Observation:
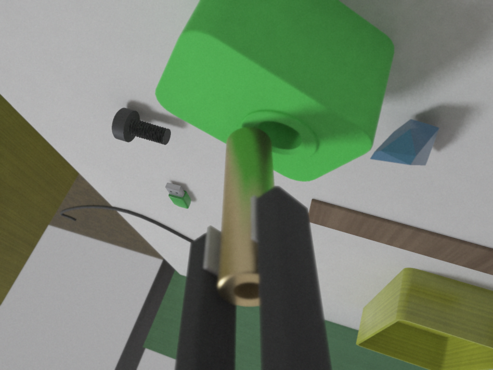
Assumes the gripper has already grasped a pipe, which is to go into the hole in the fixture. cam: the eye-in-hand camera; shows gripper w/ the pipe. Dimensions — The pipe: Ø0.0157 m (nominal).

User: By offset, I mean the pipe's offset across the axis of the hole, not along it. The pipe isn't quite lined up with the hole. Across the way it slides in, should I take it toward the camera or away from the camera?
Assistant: toward
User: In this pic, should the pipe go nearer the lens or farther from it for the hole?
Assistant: Nearer
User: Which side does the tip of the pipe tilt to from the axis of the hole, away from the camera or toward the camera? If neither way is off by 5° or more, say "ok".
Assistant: away
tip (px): (248, 145)
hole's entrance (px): (278, 138)
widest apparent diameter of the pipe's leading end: 45 px
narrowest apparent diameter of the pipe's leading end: 36 px
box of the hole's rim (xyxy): [255, 123, 300, 152]
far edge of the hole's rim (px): (273, 150)
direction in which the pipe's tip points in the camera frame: [0.00, -0.69, 0.72]
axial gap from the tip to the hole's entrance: 0.4 cm
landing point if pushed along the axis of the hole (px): (252, 137)
